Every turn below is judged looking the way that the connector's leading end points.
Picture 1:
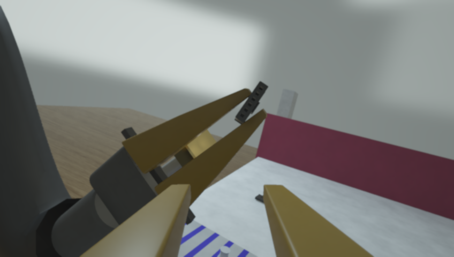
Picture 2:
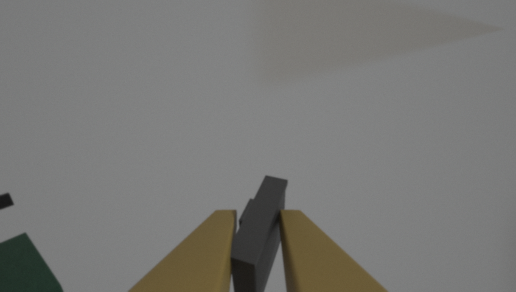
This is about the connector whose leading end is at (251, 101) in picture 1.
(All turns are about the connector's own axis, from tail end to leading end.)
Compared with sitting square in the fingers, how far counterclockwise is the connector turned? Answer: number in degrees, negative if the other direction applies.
-19
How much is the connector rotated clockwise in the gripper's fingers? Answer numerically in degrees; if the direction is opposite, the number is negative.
19
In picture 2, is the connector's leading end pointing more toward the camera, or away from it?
away
